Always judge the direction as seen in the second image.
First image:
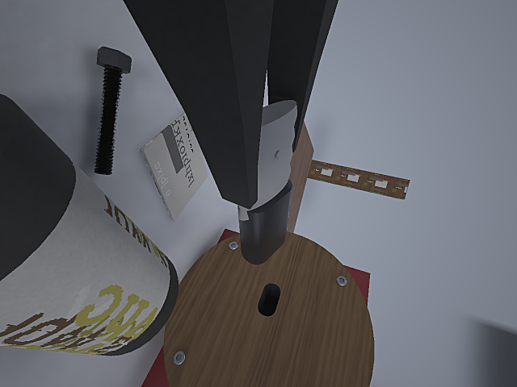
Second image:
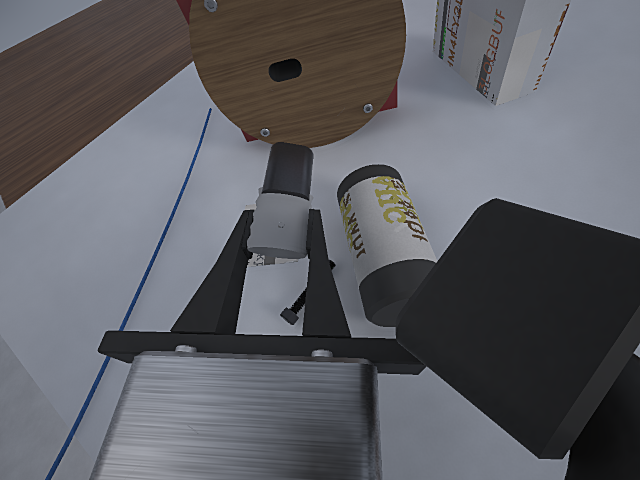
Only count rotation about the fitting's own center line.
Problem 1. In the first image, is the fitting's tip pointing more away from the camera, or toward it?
away
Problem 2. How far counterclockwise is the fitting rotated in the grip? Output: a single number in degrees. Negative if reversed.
-14
